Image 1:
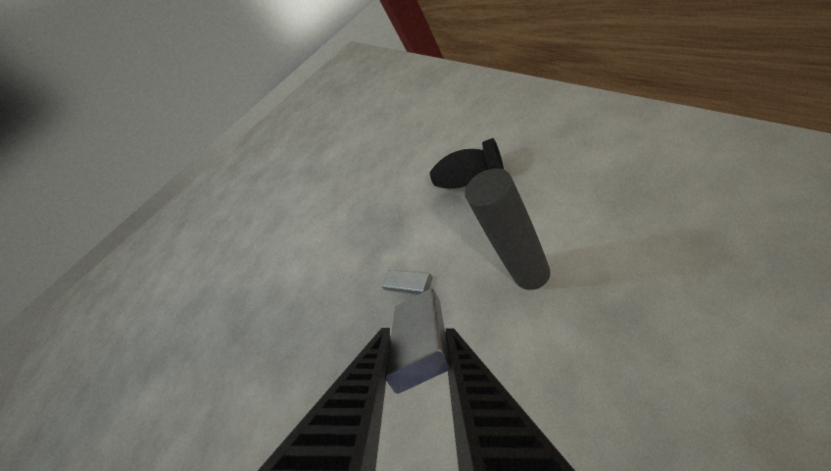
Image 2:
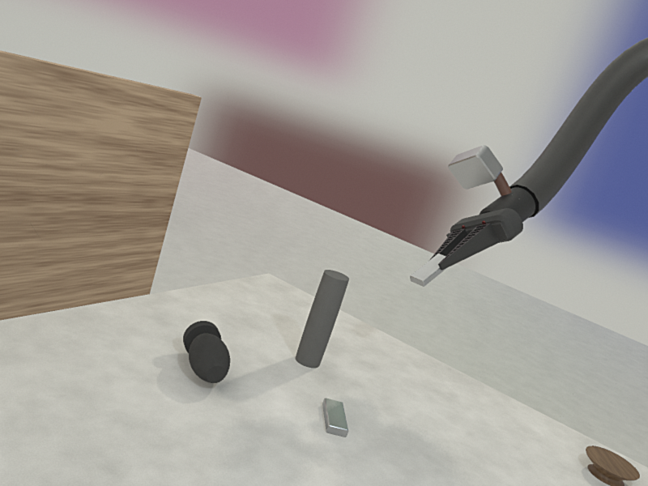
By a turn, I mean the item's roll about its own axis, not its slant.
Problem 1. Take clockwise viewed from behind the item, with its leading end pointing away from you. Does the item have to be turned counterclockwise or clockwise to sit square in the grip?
Clockwise
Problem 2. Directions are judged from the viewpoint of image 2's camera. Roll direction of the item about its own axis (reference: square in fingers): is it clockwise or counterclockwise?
Clockwise
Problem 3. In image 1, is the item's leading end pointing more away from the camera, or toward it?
Away
